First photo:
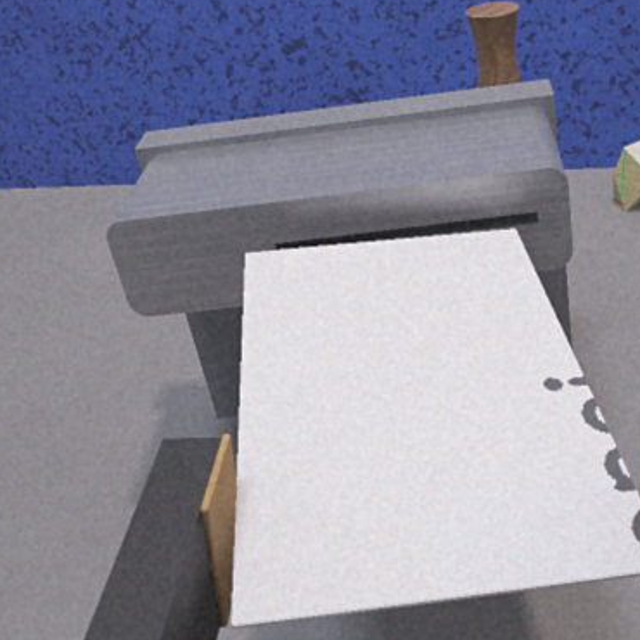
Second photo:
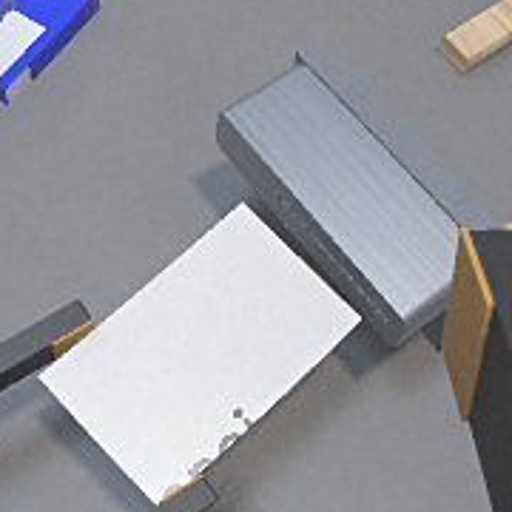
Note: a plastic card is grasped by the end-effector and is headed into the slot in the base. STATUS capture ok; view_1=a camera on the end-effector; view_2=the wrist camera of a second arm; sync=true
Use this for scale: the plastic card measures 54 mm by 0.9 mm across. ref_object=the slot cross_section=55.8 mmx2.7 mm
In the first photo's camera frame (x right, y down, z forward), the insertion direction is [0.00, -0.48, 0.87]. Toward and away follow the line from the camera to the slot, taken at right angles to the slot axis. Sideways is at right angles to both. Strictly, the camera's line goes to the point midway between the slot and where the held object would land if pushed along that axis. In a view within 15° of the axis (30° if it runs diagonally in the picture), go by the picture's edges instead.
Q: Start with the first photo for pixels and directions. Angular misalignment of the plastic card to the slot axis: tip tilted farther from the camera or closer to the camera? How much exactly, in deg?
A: Closer, 1 degree
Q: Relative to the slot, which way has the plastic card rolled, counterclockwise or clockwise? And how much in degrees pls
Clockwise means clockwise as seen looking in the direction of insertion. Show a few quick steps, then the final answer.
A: Across its tip, its midline runs from (253, 254) to (508, 231)
Matched to the slot, that would run from (255, 266) to (507, 218)
So it's rolled about 6° clockwise
=> Clockwise, 6 degrees
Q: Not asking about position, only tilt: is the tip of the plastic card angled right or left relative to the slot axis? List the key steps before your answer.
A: Tip at (382, 242)
50 mm back along its center line: (416, 405)
If it were straight, that would be at (371, 401)
The difference has a component of 45.4 px right
At about 6.52 px/mm, that's 45.4 / 6.52 = 7.0 mm
Its tail end leans asin(7.0 / 50) = 8° that way, so its tip points left
=> Left
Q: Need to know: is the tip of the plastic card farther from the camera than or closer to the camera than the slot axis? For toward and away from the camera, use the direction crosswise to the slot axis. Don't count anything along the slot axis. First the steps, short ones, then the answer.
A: The first photo: tip at (382, 242), slot at (405, 233)
The second photo: tip at (301, 260), slot at (332, 257)
Let g be the gap along the axis, d the offset away from the first photo's camera, and s the offset to the right in the first photo
s ≈ -4.7 mm
In the first photo it looks 1.9 mm out along the axis: 0.48 g + 0.88 d + 0.02 s = 1.9
In the second photo it looks 8.5 mm out along the axis: 0.94 g + 0.35 d - 0.03 s = 8.5
Solving: g = 10.1 mm, d = -3.2 mm
=> Closer
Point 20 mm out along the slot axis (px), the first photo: (404, 283)
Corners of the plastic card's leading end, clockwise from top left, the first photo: (252, 252), (508, 229), (508, 233), (253, 256)
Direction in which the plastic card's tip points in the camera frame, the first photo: [-0.13, -0.50, 0.86]
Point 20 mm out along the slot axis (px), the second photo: (283, 291)
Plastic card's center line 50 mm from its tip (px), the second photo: (186, 365)
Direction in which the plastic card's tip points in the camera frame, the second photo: [0.73, -0.57, 0.37]
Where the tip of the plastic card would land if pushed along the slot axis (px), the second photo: (325, 243)
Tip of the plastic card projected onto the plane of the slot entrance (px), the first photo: (384, 219)
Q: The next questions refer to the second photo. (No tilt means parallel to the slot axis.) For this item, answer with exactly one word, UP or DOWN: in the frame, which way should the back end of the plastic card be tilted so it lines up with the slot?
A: UP
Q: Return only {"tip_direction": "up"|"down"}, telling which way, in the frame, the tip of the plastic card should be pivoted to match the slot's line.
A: {"tip_direction": "down"}
